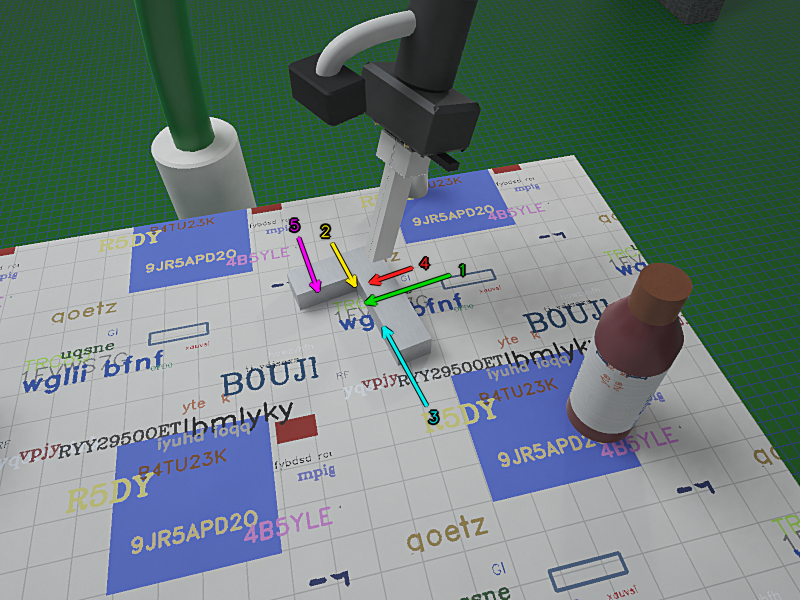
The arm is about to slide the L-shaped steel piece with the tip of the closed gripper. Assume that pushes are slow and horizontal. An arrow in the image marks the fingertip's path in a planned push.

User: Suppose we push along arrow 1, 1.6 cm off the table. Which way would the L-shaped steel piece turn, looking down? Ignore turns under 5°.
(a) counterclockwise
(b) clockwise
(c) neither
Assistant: b
